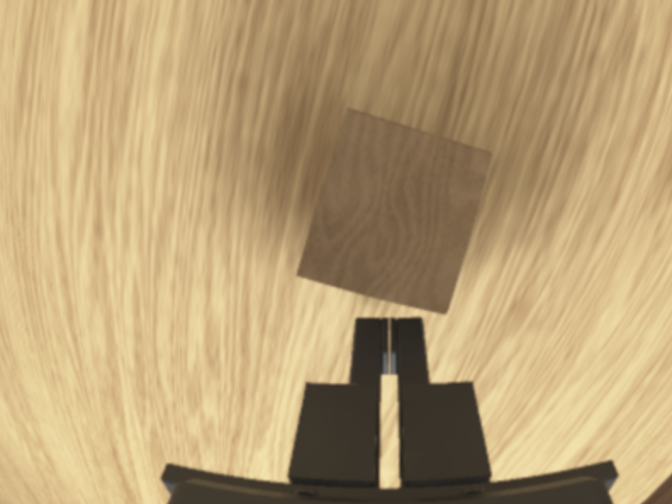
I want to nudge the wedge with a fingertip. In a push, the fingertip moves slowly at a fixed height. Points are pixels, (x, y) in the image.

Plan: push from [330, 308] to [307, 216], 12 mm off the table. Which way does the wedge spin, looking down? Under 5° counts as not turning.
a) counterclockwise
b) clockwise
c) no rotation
b

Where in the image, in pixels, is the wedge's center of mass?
[390, 225]
